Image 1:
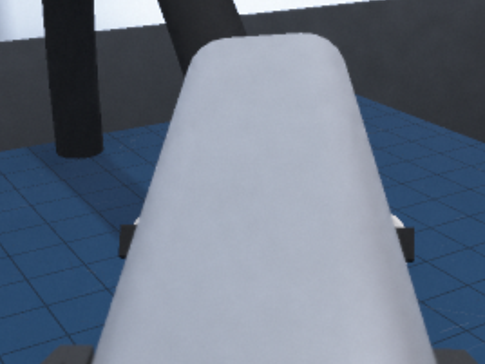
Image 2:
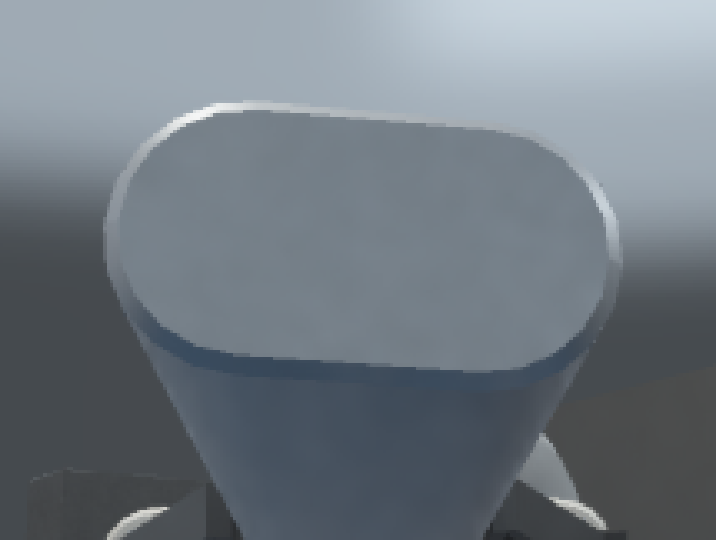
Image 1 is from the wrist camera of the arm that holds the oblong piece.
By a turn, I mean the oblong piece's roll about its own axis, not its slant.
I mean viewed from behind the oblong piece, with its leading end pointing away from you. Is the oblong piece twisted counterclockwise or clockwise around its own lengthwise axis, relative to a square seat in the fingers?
counterclockwise
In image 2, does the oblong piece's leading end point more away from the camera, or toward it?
toward
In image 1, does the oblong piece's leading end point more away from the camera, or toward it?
away
